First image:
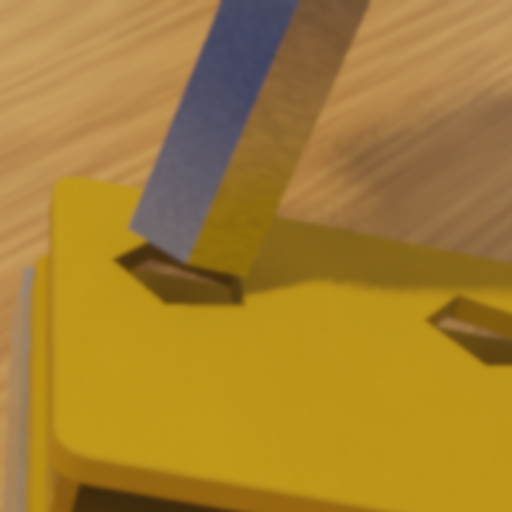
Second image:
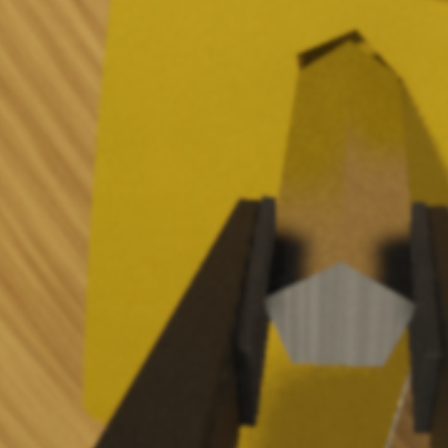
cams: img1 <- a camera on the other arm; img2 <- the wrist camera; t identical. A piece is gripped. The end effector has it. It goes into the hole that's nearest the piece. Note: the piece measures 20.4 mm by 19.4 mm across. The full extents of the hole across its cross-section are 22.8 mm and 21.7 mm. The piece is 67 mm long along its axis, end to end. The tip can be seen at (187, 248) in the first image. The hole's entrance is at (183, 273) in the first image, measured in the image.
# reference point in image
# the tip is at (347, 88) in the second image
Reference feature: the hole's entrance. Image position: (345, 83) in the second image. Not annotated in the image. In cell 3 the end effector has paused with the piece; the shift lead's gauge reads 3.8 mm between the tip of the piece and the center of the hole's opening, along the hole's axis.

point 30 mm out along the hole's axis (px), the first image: (238, 96)
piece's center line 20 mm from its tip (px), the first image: (239, 128)
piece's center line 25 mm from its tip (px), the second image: (345, 154)
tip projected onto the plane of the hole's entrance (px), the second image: (351, 83)
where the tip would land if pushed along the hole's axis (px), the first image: (181, 269)
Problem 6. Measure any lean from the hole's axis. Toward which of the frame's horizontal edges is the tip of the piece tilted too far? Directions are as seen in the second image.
Toward the top edge
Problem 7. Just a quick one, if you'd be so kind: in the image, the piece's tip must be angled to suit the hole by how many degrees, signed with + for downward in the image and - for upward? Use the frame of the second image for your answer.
+11°
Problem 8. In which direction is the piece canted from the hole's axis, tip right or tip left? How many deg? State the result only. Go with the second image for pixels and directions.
10° left
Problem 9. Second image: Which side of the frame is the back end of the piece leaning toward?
Right
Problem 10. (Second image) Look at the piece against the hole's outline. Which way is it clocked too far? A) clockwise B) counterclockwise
B
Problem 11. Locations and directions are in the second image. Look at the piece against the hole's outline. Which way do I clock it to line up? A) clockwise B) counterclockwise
A
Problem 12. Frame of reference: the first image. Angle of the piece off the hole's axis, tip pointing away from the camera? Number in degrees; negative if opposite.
-14
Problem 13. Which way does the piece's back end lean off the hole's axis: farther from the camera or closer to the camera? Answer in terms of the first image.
farther
